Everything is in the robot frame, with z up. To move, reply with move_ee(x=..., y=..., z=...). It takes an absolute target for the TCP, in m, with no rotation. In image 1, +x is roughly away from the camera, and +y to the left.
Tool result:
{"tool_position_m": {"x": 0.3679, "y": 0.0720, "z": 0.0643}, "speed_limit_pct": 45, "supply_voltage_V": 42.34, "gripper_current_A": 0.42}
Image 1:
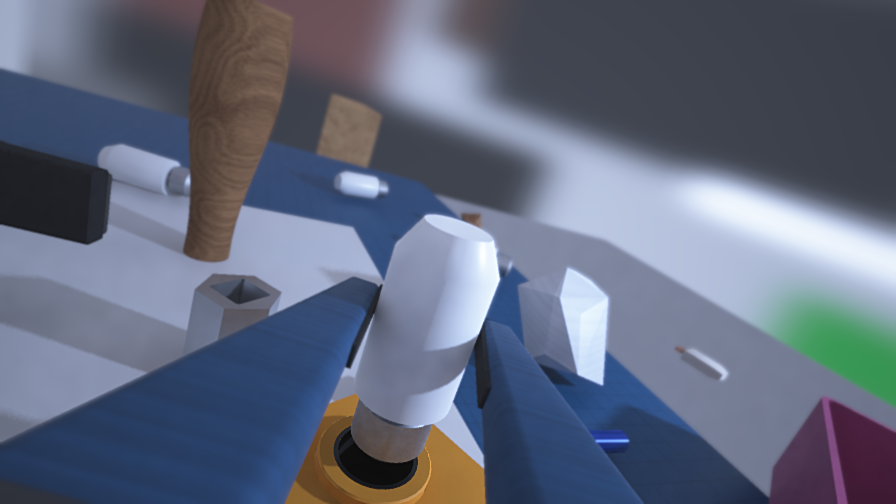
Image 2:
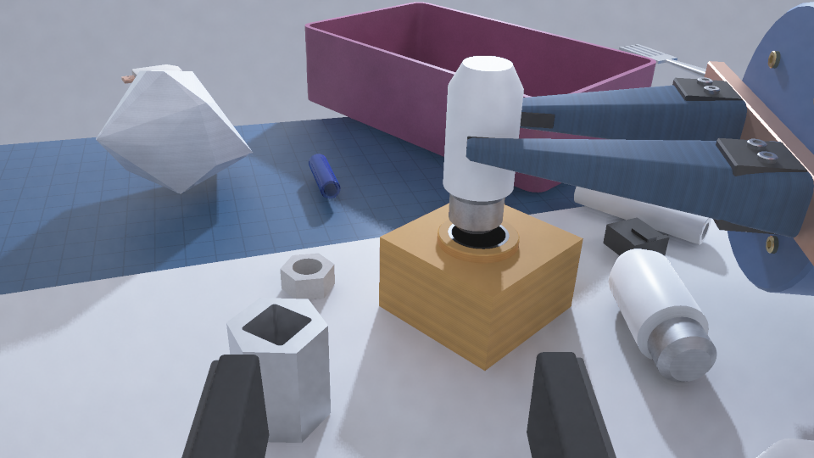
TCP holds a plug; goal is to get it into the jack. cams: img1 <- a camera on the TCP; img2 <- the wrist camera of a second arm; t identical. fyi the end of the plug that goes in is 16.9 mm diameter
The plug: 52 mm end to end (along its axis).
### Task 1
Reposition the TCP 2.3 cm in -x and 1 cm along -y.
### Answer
move_ee(x=0.3449, y=0.0620, z=0.0643)
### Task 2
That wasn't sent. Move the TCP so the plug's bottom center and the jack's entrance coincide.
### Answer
move_ee(x=0.3665, y=0.0730, z=0.0618)
